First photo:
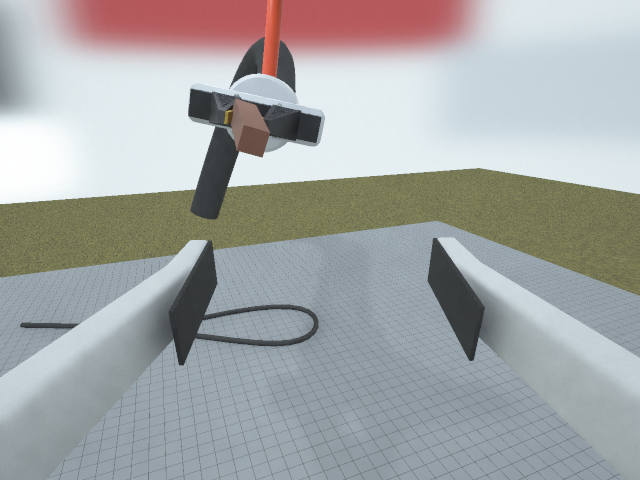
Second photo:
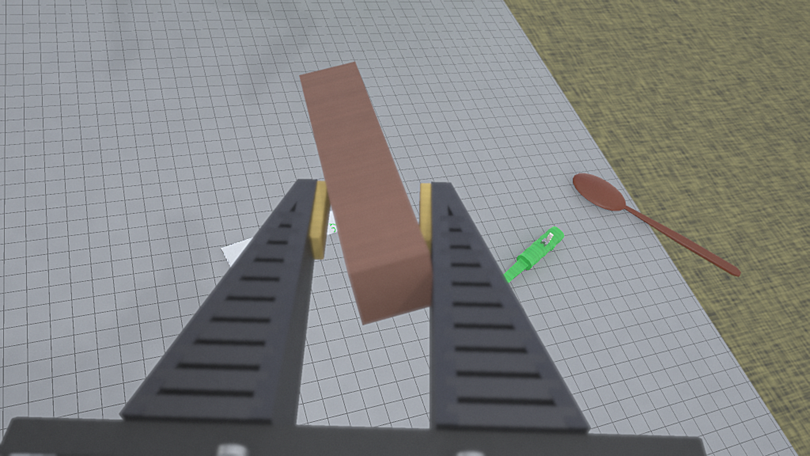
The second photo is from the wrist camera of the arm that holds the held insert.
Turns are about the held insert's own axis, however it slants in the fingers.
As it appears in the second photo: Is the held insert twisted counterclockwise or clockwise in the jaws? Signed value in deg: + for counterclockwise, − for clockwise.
8
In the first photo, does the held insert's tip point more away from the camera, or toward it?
toward
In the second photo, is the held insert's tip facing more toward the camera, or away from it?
away
